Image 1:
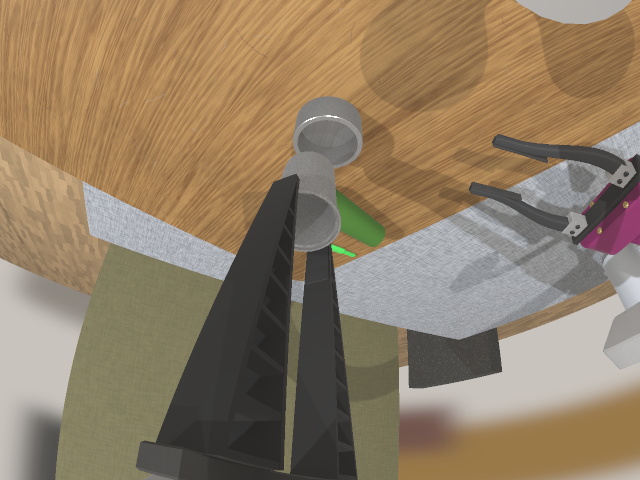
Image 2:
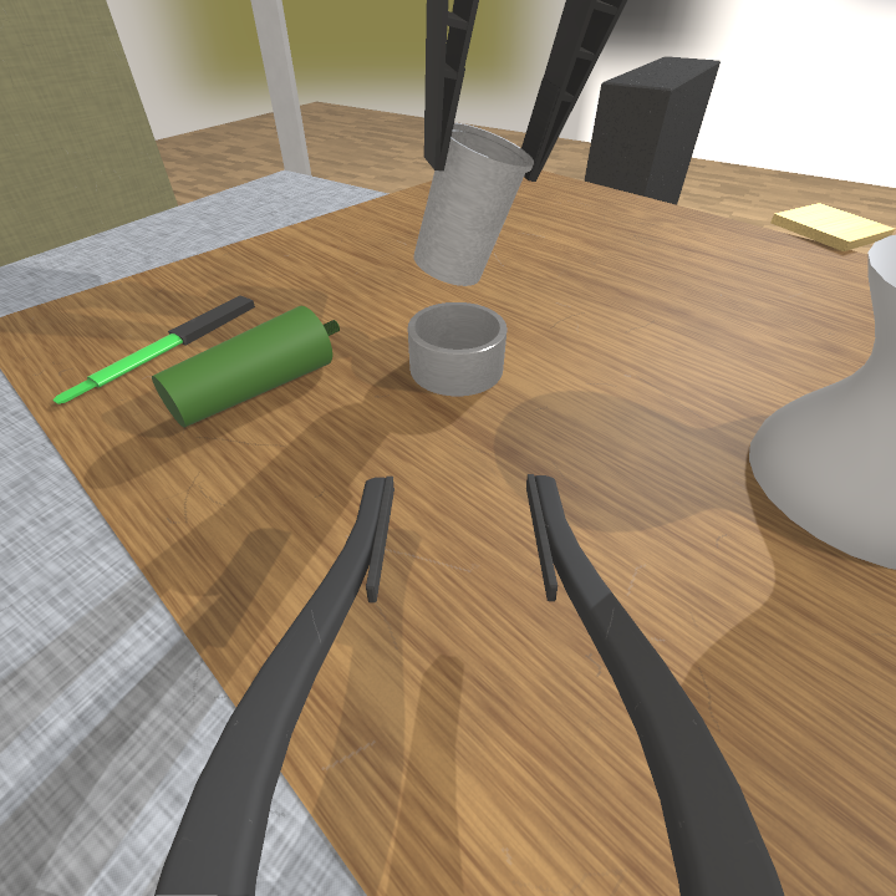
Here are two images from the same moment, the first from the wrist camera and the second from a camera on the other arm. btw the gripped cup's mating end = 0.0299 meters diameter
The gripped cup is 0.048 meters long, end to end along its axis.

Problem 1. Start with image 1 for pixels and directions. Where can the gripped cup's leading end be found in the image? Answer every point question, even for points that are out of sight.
(309, 174)
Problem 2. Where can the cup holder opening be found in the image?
(327, 144)
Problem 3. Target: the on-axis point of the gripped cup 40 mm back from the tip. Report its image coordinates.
(304, 212)
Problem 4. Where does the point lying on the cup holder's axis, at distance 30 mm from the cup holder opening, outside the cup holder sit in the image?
(325, 178)
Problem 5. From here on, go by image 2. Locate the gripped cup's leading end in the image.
(447, 266)
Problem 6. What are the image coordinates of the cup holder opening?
(457, 325)
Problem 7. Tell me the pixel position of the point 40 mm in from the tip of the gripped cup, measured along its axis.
(480, 168)
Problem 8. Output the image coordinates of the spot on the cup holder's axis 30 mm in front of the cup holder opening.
(458, 259)
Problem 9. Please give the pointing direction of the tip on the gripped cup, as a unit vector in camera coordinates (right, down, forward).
[-0.31, 0.67, 0.68]
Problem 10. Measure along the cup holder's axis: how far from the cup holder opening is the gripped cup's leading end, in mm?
22.7 mm
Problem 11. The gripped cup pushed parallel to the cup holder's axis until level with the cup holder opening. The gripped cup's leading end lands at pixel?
(447, 314)
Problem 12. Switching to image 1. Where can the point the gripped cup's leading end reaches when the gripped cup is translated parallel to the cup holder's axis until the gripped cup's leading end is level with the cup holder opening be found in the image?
(311, 149)
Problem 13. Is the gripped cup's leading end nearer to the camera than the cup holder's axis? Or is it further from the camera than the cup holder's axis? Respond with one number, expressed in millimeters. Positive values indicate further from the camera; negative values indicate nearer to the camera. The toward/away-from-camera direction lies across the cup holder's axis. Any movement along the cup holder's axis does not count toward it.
+5.2
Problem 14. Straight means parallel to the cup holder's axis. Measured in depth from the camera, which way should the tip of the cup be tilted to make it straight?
Toward the camera
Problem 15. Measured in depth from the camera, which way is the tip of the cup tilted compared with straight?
Away from the camera
